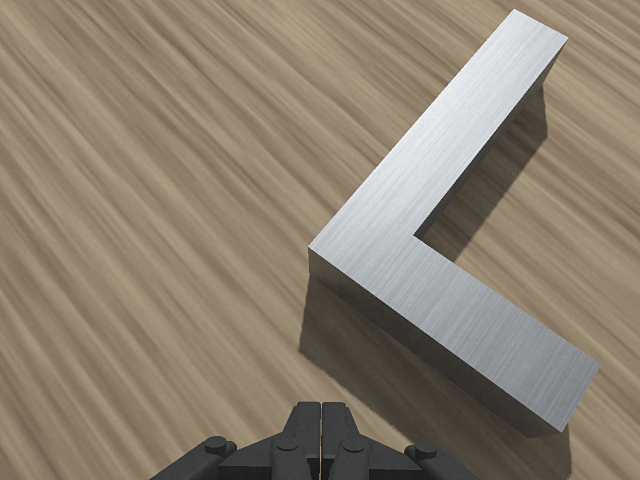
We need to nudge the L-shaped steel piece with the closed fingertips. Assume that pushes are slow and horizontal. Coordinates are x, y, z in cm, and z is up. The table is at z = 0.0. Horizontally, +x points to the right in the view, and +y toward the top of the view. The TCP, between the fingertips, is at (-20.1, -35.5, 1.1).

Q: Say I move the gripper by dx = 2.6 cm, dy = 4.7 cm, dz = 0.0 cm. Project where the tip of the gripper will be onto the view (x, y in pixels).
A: (411, 276)

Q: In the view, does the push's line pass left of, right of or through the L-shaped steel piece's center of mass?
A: Through it

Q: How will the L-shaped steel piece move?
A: It slides along with almost no turn.

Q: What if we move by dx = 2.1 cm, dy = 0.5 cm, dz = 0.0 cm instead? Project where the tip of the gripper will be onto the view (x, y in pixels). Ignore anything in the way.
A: (401, 428)

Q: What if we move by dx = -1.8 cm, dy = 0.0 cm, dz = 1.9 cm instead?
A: (240, 445)

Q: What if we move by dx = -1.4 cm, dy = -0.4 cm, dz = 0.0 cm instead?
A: (264, 465)

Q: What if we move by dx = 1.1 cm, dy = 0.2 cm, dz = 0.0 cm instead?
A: (364, 440)

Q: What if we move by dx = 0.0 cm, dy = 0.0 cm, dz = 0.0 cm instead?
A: (320, 451)
